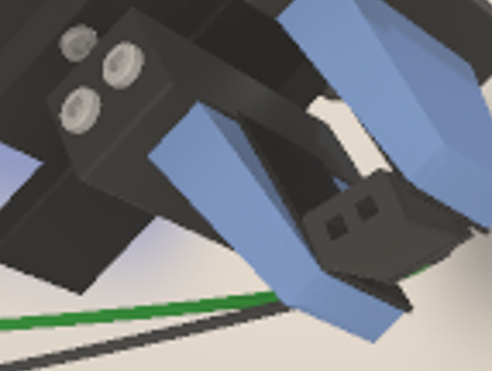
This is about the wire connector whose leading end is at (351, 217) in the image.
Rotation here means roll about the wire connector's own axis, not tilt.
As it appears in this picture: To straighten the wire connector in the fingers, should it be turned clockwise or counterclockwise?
counterclockwise
